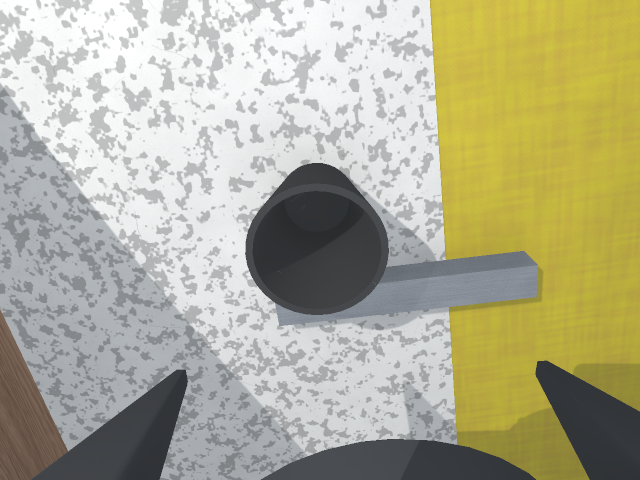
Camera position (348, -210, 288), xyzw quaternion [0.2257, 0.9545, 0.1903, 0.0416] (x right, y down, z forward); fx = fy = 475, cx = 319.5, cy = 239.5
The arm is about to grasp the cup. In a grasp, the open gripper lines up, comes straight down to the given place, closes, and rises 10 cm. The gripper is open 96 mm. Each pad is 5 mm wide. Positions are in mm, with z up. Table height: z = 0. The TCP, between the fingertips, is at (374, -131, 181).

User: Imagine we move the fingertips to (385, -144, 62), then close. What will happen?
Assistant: It's held firmly, and lifts cleanly.

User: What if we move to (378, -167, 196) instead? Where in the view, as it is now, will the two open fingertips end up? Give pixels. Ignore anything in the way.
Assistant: (65, 307) and (501, 296)

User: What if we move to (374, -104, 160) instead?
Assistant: (246, 393) and (532, 387)

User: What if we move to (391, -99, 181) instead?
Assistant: (197, 472) and (513, 464)

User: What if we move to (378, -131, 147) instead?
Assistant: (202, 315) and (481, 308)

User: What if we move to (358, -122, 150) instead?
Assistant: (264, 315) and (550, 308)
